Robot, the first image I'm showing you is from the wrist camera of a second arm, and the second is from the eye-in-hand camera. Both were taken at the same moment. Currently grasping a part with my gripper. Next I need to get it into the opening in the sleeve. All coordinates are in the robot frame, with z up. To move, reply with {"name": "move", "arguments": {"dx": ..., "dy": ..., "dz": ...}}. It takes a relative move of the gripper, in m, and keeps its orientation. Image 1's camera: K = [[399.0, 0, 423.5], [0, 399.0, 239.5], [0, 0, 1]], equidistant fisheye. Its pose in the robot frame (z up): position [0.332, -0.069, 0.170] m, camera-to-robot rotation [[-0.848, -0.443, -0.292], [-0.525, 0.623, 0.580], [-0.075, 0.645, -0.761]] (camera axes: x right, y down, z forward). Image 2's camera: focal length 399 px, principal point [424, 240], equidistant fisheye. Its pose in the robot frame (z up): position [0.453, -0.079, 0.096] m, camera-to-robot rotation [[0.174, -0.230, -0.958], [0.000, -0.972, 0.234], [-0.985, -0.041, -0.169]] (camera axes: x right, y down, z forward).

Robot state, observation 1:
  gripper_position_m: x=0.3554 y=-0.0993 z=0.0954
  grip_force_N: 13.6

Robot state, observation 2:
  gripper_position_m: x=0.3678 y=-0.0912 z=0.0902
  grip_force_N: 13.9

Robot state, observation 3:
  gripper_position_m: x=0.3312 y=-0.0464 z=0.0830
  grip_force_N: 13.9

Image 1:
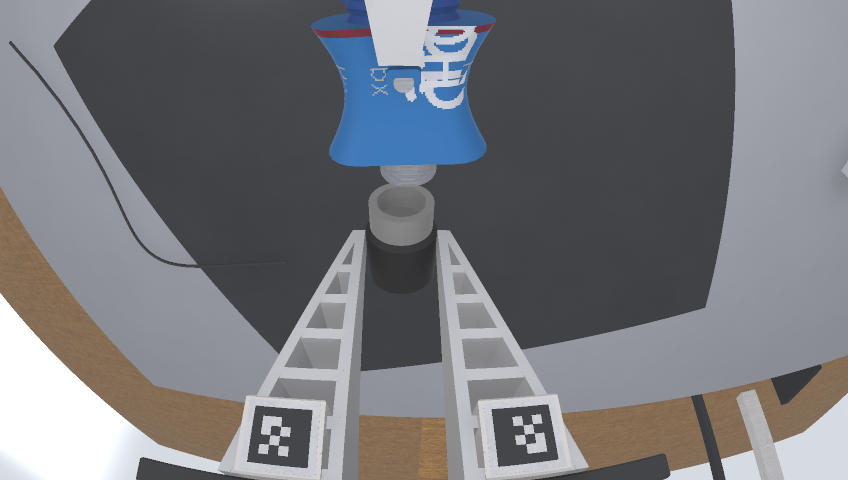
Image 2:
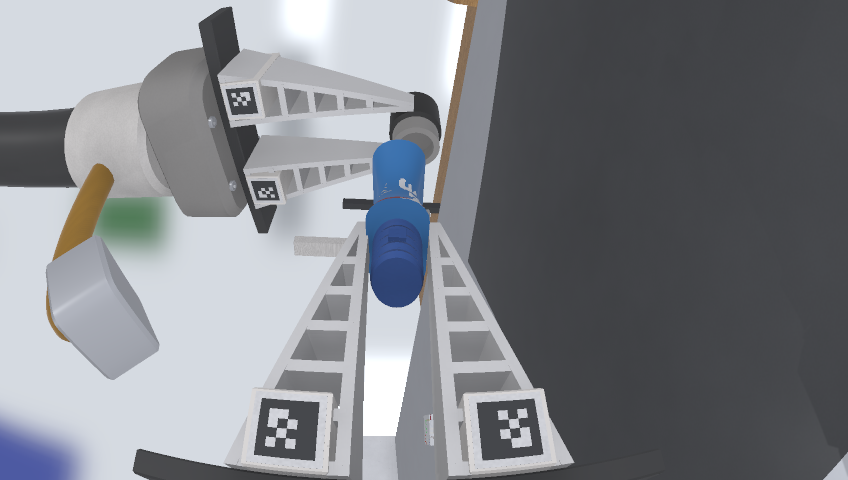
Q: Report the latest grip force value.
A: 13.9 N

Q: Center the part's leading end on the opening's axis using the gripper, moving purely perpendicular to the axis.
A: {"name": "move", "arguments": {"dx": 0.0024, "dy": 0.0010, "dz": -0.0065}}

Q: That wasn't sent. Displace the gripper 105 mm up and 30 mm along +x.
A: {"name": "move", "arguments": {"dx": 0.0300, "dy": 0.0000, "dz": 0.1050}}
